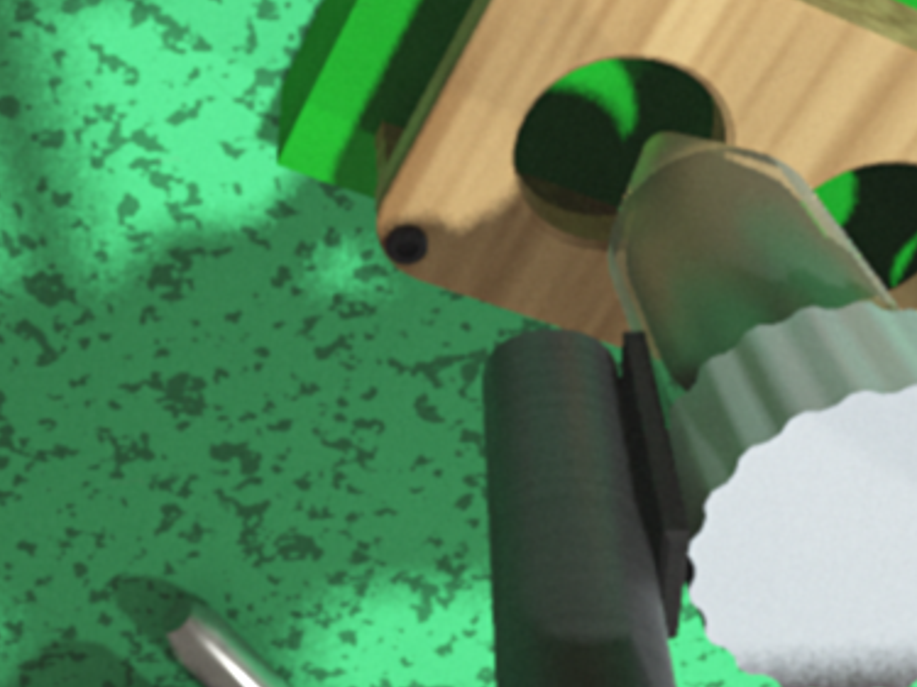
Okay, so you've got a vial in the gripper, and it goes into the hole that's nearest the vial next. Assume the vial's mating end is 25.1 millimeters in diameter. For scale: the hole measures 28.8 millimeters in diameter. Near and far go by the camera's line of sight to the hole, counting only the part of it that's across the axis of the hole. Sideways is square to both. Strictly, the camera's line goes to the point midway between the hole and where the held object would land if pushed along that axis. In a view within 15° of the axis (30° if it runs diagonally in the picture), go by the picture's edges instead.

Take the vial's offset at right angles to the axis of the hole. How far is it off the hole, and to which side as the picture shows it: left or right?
6 mm to the right

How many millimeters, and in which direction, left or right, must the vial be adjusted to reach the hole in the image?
6 mm, left

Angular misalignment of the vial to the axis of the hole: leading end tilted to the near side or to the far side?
far side
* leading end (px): (665, 153)
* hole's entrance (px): (621, 156)
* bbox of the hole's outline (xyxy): [513, 60, 727, 245]
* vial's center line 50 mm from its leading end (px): (802, 405)

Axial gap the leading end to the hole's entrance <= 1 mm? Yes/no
yes
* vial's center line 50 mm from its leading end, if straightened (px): (795, 445)
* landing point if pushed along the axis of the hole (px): (665, 151)
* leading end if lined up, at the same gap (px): (622, 158)
